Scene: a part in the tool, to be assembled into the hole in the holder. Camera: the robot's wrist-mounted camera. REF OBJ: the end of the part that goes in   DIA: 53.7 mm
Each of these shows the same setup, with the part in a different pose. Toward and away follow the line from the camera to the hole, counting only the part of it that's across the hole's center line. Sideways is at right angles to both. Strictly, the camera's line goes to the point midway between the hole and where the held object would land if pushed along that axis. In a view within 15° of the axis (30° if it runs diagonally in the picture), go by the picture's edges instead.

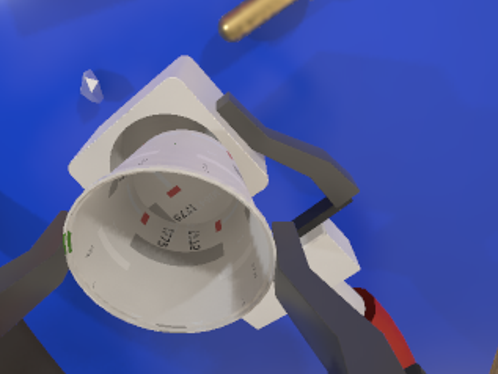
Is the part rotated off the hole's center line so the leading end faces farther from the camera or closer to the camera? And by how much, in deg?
0.0°
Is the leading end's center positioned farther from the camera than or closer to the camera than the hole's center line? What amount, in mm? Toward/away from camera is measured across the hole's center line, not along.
1 mm farther
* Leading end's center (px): [184, 180]
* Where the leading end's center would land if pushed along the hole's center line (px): [185, 178]

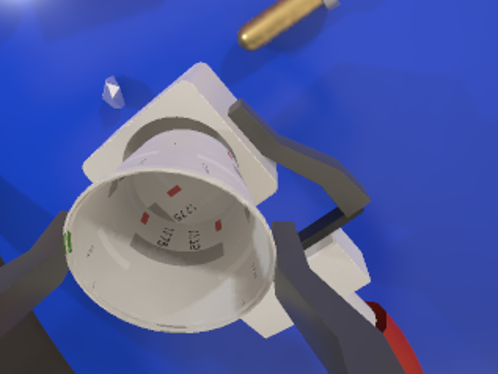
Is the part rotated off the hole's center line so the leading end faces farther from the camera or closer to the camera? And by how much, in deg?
0.4° closer
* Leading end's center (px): [184, 179]
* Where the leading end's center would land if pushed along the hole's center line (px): [186, 175]

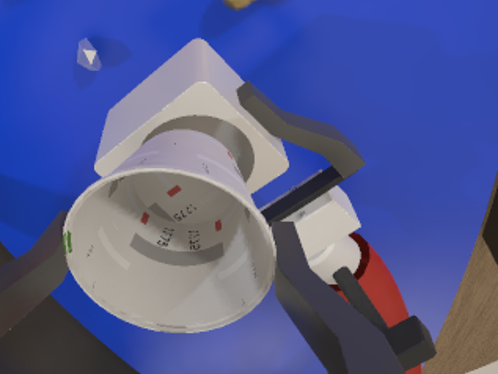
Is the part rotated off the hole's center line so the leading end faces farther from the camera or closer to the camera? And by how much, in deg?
13.5° farther
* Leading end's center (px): [184, 179]
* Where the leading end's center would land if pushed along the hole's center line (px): [184, 164]

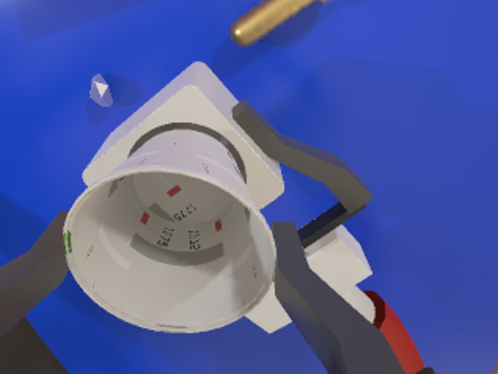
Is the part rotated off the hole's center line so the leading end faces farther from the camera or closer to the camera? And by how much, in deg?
0.0°
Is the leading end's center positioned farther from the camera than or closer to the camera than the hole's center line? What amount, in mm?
0 mm
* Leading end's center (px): [184, 179]
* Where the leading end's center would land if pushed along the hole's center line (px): [184, 179]

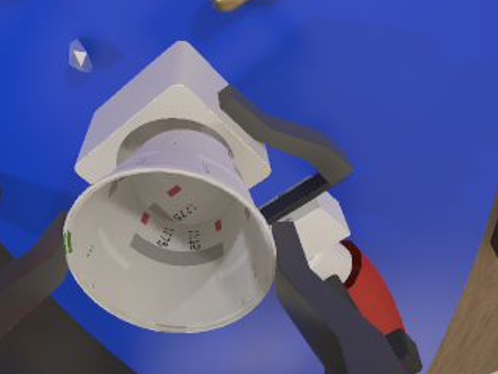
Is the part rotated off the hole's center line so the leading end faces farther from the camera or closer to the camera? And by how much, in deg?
12.8° farther
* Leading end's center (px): [184, 179]
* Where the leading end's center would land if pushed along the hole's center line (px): [185, 168]

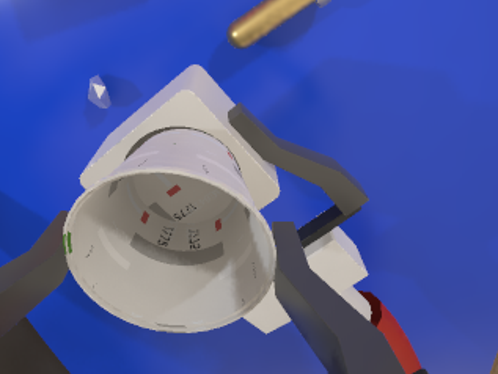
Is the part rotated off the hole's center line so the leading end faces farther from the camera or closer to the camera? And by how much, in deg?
0.0°
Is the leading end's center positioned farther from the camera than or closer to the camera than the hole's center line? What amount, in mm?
3 mm closer
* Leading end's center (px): [184, 179]
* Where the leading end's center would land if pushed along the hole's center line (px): [184, 178]
